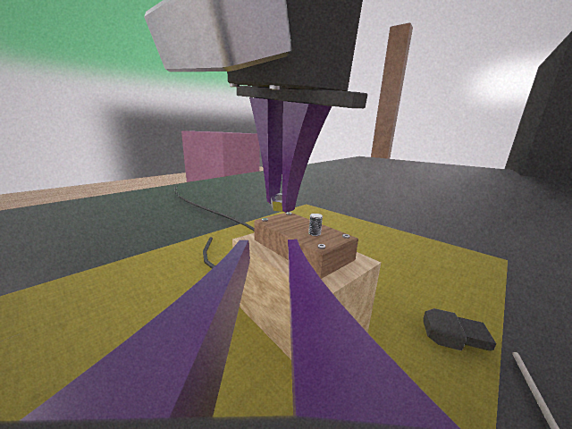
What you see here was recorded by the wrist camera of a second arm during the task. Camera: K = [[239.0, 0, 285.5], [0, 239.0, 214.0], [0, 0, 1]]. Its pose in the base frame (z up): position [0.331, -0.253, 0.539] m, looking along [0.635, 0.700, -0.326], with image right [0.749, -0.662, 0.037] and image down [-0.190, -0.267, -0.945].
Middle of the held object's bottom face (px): (281, 207)
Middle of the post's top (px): (316, 215)
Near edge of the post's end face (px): (316, 217)
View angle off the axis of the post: 71 deg
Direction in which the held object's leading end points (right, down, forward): [0.03, 0.87, 0.49]
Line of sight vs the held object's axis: 62 deg
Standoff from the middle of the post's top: 0.0013 m
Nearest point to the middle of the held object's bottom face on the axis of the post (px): (316, 213)

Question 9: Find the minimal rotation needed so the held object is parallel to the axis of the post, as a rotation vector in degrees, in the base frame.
[-5, 10, 0]

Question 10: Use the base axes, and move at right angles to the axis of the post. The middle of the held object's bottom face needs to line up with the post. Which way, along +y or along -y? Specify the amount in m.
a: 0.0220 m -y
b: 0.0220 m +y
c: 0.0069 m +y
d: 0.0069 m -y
a

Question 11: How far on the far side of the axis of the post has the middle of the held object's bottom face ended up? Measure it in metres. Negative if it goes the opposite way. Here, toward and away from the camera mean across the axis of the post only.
0.0090

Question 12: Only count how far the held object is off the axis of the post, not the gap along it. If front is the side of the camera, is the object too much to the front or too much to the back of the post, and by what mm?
Too much to the back, 9.0 mm.

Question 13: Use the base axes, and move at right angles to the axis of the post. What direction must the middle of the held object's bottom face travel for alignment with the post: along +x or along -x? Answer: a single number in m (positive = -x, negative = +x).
-0.0091

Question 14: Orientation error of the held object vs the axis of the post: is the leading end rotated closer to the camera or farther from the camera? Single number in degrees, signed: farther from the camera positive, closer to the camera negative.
11

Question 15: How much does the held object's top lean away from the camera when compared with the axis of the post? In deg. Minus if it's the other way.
-11

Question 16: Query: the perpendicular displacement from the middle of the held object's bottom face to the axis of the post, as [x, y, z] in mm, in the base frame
[9.1, -22.0, 0.0]

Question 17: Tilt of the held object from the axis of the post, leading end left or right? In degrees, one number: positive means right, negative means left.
3

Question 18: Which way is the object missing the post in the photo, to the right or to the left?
It's missing it to the left.

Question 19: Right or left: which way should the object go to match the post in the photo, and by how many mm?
Right, 22.1 mm
